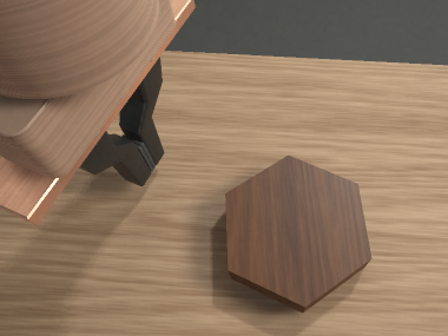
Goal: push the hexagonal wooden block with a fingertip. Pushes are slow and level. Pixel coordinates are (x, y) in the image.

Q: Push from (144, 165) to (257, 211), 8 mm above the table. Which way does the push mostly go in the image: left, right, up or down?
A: right

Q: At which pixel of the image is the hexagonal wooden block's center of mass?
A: (295, 230)

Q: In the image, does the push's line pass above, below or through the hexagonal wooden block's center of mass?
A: Through it

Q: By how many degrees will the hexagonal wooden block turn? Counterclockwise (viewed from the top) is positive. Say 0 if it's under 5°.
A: 0
